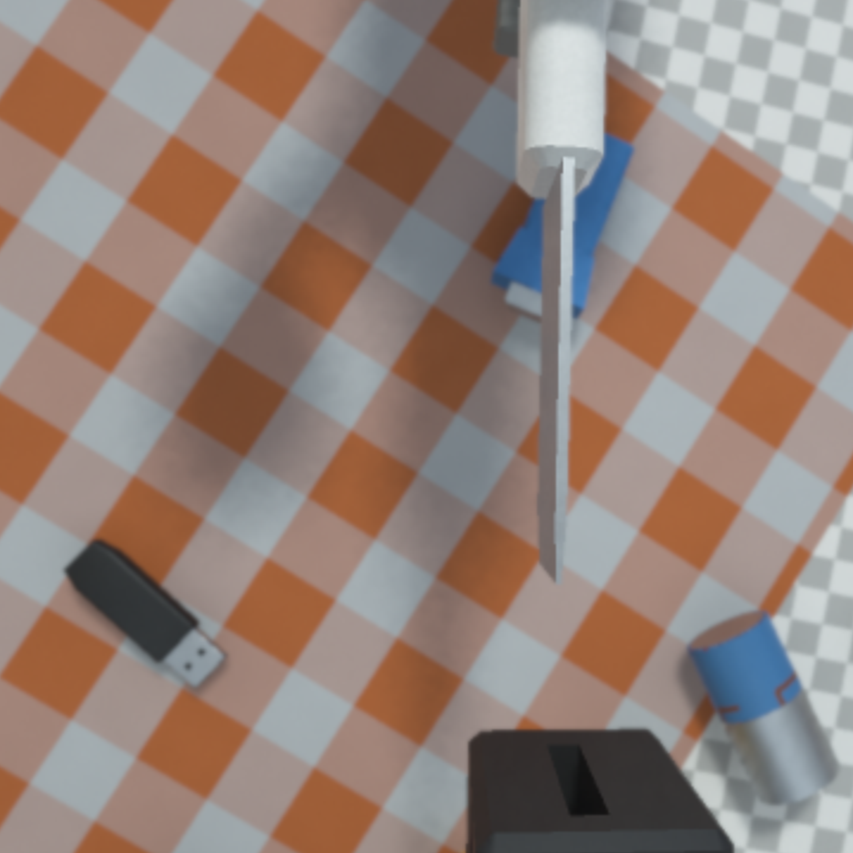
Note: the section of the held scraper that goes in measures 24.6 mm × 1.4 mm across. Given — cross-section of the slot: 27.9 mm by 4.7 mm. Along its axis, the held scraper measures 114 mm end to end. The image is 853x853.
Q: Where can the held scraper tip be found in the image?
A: (549, 572)
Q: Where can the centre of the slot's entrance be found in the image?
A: (575, 776)
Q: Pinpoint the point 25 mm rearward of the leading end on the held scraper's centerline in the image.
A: (553, 385)
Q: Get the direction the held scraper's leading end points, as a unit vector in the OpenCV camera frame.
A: [-0.02, 1.00, 0.05]
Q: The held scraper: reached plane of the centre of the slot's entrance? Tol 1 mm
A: no
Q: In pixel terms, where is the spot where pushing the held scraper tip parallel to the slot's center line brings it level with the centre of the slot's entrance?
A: (545, 765)
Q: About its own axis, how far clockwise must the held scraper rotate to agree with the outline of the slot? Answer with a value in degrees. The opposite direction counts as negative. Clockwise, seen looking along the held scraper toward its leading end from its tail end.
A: 0
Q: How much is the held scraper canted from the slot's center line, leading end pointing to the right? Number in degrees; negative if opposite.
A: 0
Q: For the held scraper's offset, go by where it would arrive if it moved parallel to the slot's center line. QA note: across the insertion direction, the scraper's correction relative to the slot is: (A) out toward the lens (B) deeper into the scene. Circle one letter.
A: A
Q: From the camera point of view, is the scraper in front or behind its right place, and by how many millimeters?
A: Behind, 4.3 mm
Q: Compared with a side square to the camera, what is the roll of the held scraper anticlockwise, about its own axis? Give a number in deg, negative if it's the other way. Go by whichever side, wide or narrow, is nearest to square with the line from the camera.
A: 6
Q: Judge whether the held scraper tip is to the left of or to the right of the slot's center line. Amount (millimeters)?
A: 4.0 mm left
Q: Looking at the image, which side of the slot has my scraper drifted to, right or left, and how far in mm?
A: Left, 4.0 mm
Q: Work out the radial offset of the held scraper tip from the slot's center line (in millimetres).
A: 5.9
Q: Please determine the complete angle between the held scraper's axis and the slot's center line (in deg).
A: 0
